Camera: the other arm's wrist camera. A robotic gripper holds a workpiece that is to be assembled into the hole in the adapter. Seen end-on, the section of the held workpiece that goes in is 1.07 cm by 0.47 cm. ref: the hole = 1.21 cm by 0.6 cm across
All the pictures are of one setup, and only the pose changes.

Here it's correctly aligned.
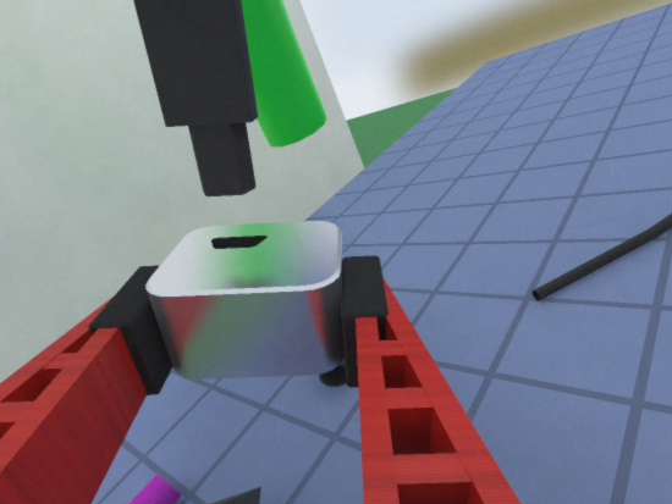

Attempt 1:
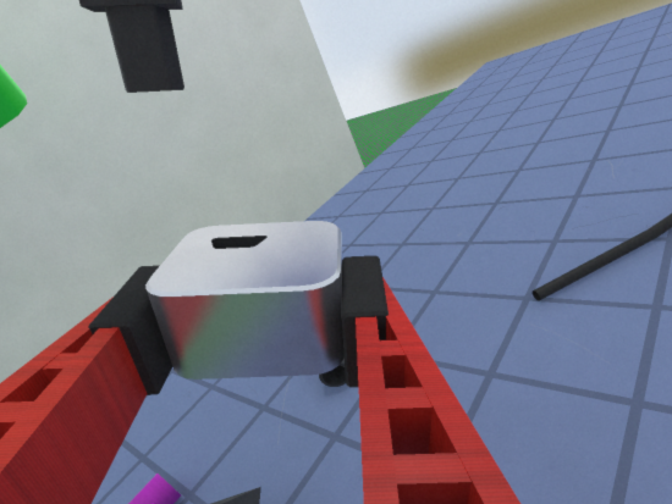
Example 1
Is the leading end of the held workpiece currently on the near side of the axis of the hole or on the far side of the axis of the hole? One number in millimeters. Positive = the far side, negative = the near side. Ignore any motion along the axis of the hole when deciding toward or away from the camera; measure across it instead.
9.3

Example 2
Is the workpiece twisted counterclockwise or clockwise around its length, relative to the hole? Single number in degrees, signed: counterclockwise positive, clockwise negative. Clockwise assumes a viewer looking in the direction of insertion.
9.1

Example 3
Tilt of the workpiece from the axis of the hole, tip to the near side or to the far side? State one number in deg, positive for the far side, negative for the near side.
-3.4

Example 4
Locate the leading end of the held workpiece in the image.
(153, 91)

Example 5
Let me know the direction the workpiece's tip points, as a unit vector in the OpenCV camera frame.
[0.05, 0.89, 0.45]

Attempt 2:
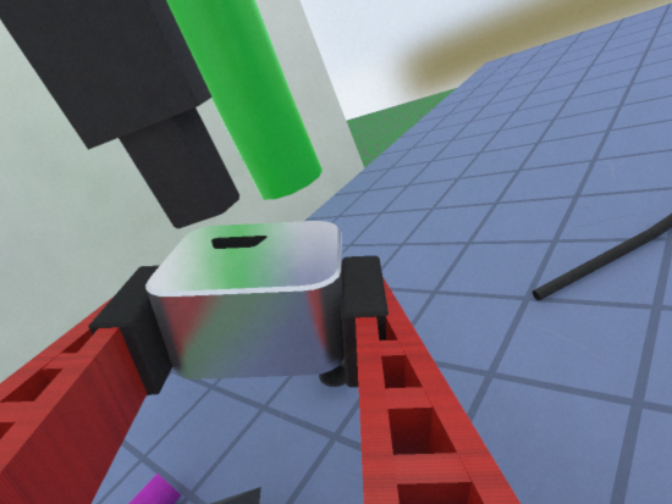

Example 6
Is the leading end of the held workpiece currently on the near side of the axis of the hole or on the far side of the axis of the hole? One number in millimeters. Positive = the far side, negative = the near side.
-23.9

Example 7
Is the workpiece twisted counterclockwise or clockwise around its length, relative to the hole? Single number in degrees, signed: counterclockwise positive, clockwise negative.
0.0

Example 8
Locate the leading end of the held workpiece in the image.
(204, 215)

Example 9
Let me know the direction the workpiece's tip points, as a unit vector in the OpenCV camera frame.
[0.32, 0.78, 0.53]

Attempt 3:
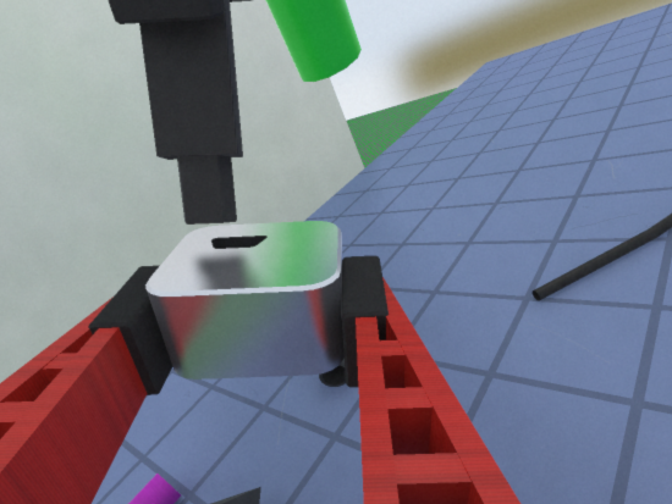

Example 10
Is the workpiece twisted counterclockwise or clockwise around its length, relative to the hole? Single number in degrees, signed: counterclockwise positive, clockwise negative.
3.9

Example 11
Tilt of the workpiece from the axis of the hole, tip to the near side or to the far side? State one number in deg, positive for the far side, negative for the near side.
-17.2

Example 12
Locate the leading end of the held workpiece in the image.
(208, 223)

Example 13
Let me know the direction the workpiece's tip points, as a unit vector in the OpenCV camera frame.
[0.04, 0.98, 0.22]
